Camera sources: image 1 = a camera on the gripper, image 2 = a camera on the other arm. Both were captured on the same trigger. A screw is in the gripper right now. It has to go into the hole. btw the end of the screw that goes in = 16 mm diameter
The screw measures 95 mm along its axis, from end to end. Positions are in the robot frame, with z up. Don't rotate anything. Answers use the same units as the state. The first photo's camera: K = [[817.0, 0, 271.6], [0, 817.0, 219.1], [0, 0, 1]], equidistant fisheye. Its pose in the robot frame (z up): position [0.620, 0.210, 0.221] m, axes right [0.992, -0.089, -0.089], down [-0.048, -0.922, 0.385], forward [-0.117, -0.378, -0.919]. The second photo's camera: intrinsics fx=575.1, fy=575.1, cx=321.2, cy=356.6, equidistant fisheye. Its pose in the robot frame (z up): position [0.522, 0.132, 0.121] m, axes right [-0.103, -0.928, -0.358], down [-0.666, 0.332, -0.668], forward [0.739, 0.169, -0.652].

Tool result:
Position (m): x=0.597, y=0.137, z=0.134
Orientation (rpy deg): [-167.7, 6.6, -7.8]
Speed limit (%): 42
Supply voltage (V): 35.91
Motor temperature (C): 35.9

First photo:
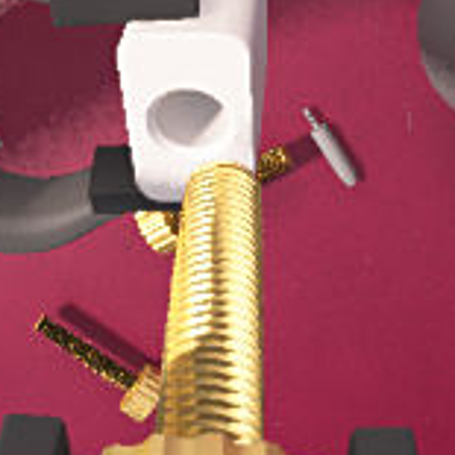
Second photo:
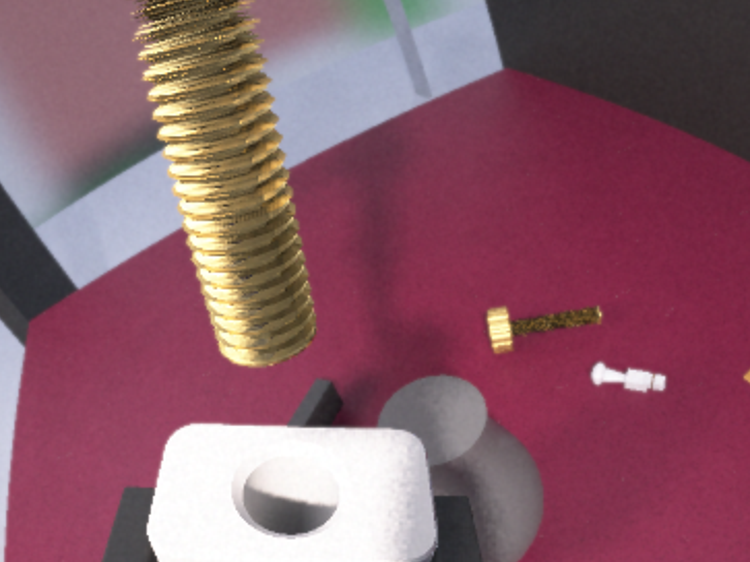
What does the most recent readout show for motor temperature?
35.9 C
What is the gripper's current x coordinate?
0.597
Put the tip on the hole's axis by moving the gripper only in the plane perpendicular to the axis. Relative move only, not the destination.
x=-0.010, y=-0.002, z=-0.001
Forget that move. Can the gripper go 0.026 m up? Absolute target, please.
x=0.597, y=0.137, z=0.160
